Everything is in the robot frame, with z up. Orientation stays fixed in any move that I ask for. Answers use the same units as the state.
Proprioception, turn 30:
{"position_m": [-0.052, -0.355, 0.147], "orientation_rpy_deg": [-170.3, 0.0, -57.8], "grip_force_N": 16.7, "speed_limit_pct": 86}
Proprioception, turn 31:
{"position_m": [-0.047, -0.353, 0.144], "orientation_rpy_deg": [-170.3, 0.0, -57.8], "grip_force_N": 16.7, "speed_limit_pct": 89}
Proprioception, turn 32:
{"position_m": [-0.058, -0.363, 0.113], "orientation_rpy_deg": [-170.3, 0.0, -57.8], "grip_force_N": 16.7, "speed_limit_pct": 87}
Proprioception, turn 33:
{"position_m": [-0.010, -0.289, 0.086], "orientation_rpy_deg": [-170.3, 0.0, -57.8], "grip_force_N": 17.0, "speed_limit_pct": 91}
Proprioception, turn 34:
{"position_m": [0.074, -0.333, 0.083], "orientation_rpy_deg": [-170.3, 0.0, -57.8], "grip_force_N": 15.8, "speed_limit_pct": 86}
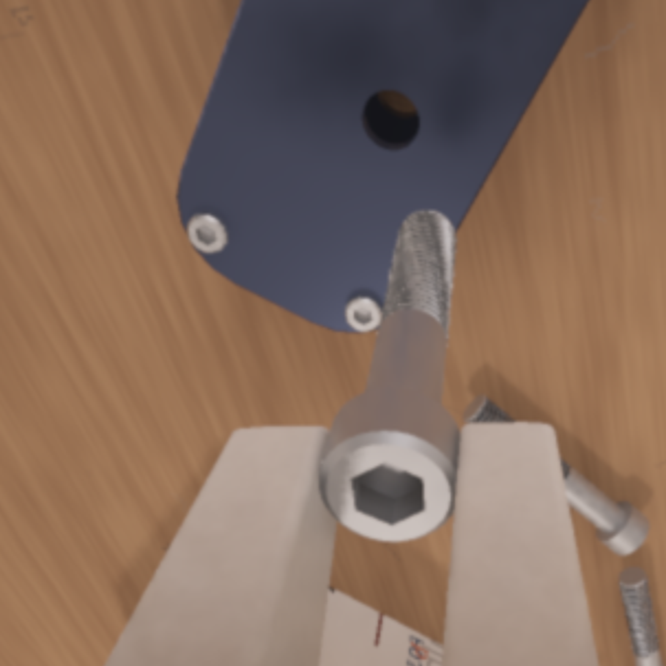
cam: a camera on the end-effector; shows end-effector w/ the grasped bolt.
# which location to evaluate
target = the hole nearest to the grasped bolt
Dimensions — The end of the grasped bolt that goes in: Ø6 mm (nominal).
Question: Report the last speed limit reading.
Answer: 86%
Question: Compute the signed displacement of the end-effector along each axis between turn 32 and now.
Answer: [0.132, 0.030, -0.030]
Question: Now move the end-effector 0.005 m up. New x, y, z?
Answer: [0.074, -0.333, 0.088]
